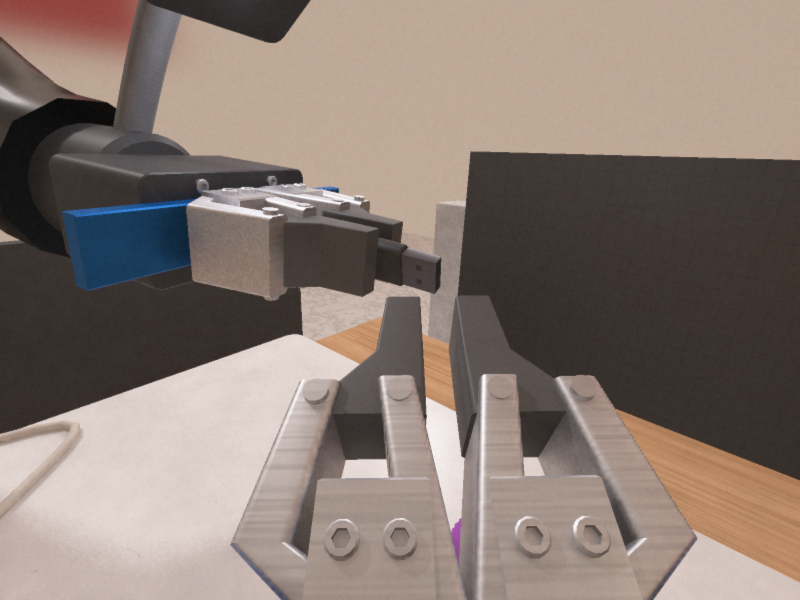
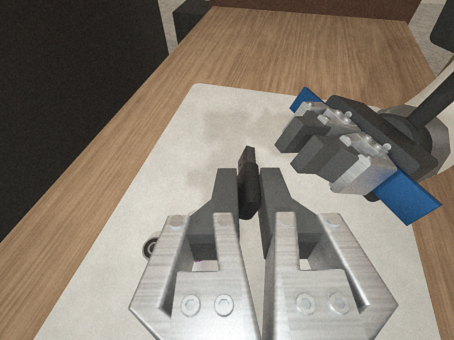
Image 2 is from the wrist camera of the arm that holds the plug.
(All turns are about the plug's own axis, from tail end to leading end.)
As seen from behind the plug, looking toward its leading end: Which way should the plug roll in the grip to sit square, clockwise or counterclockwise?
counterclockwise
